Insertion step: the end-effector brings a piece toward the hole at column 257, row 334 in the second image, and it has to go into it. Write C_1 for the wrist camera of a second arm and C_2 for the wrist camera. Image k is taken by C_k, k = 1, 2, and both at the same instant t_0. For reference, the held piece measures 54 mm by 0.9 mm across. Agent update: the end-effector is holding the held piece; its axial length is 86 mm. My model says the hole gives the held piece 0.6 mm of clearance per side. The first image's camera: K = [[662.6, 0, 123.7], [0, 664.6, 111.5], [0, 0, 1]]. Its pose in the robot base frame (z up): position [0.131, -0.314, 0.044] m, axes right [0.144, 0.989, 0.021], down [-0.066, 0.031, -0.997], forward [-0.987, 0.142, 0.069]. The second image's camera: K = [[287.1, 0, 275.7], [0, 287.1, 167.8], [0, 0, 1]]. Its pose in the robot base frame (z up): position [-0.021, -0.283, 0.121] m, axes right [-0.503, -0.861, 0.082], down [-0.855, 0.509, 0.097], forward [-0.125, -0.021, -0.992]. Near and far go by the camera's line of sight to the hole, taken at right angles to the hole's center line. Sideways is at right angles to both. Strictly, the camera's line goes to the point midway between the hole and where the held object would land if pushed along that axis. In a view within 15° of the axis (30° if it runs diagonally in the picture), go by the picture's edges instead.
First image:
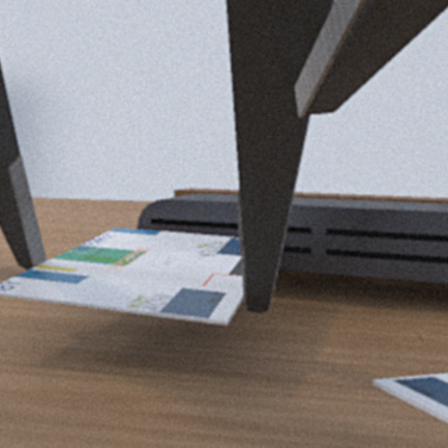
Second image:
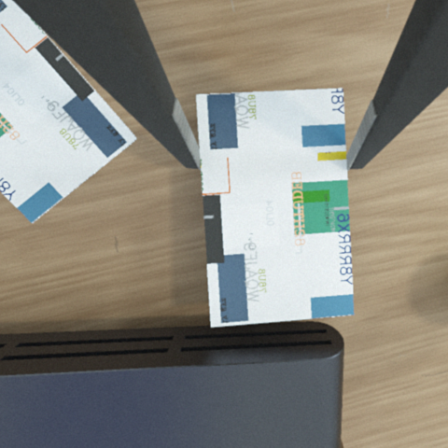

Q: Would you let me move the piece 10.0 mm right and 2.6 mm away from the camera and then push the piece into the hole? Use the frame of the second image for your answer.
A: No. That move goes the wrong way. Swing the piece's back end 4 degrees right and 4 degrees toward the camera, pivoting on its tip. Move the piece 10.0 mm left and 2.6 mm away from the camera. Then guide it straight in.
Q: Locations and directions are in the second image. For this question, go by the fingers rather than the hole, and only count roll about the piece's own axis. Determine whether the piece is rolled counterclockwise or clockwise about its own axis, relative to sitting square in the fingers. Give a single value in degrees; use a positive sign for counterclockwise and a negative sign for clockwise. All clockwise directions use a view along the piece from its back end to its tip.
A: 3
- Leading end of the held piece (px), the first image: (193, 235)
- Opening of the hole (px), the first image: (227, 244)
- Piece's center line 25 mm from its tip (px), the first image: (173, 250)
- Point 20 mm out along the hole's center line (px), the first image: (211, 252)
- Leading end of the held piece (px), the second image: (283, 320)
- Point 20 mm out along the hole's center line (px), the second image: (257, 285)
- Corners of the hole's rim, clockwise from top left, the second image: (185, 335), (325, 329), (327, 332), (184, 339)
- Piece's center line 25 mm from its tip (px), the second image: (279, 255)
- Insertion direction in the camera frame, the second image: [-0.01, 1.00, 0.10]
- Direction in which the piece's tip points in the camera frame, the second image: [0.06, 1.00, 0.03]
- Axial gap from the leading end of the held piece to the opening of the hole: 7.3 mm
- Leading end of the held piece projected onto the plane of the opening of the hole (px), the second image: (283, 338)
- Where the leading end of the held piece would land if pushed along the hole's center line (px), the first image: (199, 233)
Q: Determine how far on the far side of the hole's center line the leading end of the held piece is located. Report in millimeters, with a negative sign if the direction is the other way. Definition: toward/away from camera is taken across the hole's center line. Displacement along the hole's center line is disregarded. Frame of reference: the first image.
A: 7.6
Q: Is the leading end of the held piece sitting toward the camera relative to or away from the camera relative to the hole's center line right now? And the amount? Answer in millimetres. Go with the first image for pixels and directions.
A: 7.6 mm away
